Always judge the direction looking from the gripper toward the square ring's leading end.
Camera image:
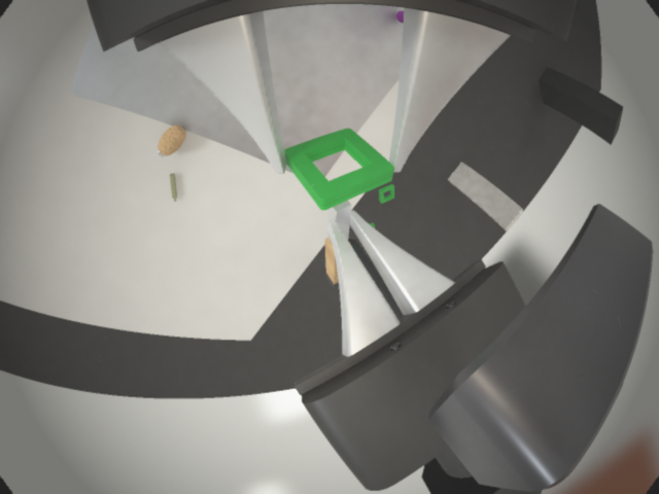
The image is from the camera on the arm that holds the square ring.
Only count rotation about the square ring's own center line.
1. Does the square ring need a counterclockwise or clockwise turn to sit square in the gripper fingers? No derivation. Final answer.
clockwise
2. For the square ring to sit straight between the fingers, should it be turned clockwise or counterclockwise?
clockwise
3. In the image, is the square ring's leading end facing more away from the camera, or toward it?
away
